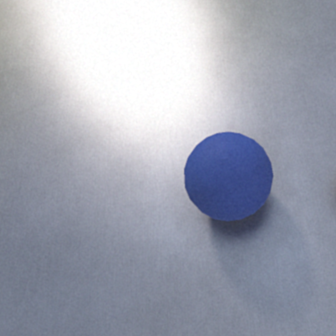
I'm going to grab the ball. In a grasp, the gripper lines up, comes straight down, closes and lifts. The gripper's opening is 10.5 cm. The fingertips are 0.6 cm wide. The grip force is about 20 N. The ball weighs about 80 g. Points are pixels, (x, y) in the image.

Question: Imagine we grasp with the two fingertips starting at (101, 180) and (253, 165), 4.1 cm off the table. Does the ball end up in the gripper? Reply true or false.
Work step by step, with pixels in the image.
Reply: Way in: a finger hits the ball at (253, 158).
Answer: false
